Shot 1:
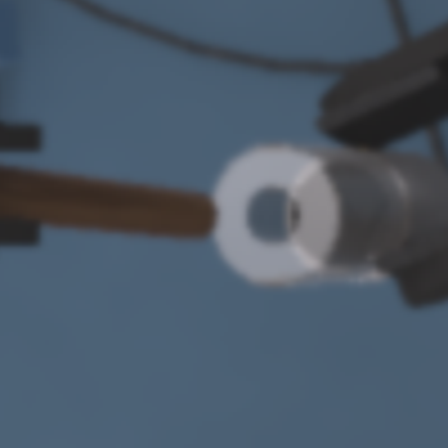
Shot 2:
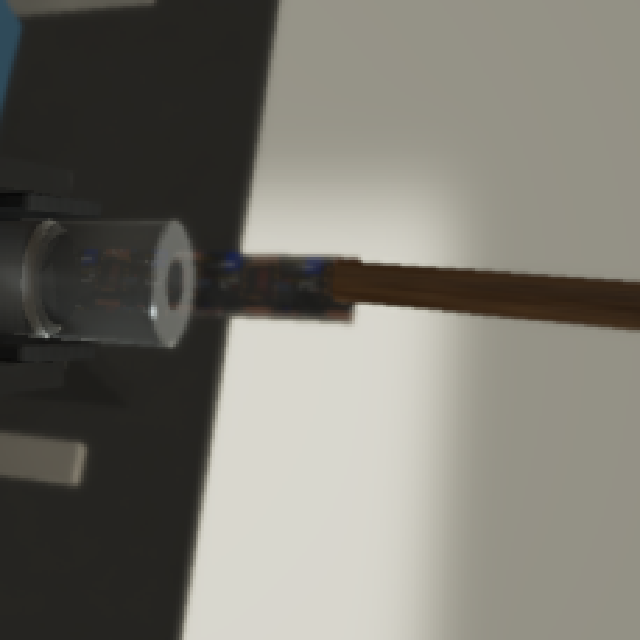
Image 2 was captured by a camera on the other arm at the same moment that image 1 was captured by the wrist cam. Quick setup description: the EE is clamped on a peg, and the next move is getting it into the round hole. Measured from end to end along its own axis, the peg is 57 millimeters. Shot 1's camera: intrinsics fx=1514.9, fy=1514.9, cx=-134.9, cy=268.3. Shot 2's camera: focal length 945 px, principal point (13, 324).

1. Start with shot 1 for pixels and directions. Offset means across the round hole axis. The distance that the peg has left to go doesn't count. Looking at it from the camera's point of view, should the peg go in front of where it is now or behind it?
behind
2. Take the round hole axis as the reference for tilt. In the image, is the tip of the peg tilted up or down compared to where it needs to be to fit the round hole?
down
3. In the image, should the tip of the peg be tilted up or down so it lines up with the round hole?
up
